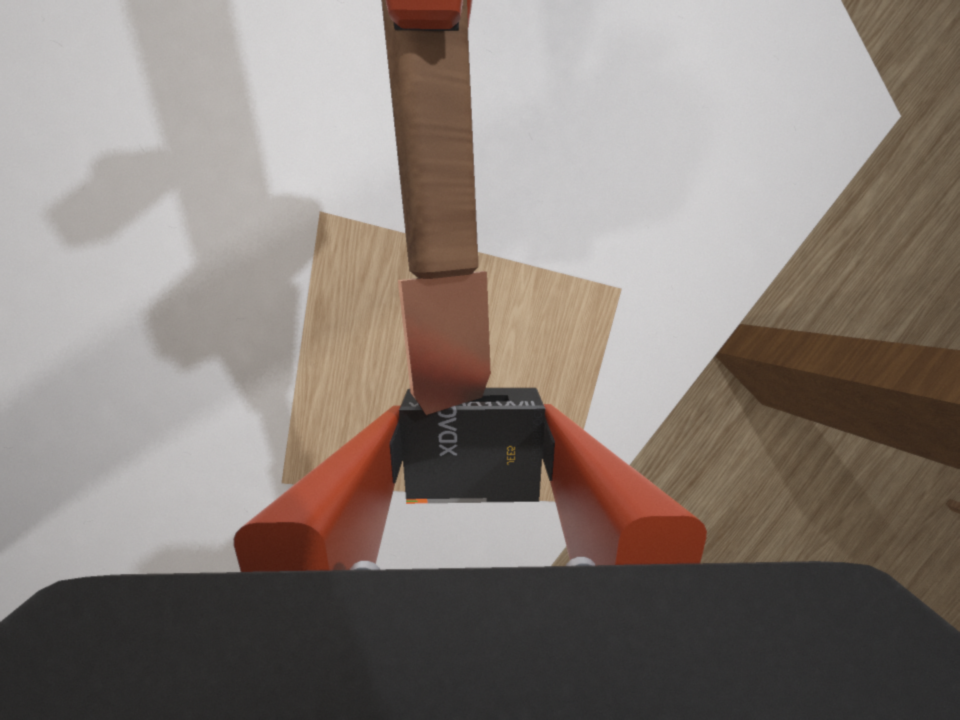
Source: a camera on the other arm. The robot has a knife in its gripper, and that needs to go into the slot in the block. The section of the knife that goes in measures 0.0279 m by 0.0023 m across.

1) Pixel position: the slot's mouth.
(463, 398)
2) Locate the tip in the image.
(454, 405)
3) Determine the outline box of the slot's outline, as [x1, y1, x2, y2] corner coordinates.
[417, 395, 509, 402]
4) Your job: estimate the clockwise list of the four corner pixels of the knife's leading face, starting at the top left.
(424, 413), (480, 396), (482, 397), (426, 414)
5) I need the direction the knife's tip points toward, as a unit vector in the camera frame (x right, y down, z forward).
[0.04, 0.95, 0.32]
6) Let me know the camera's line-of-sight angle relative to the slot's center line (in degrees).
65
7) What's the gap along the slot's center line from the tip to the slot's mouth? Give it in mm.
0.5 mm
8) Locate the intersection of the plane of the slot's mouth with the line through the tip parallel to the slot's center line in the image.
(454, 406)
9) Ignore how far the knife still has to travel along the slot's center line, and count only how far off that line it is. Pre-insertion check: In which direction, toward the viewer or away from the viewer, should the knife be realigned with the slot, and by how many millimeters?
Away from the viewer, 5.9 mm
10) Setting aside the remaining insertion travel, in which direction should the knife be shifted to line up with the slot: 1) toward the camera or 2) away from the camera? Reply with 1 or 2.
2
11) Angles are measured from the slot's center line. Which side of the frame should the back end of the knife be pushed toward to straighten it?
Right
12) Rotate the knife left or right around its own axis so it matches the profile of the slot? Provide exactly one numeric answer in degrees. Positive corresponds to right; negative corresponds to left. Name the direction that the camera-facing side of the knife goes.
-31
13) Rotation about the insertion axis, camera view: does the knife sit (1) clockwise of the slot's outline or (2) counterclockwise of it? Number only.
2
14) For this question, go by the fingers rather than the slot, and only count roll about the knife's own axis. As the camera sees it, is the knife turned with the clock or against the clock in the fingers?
against
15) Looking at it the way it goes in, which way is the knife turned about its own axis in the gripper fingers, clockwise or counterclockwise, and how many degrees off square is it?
31° counterclockwise
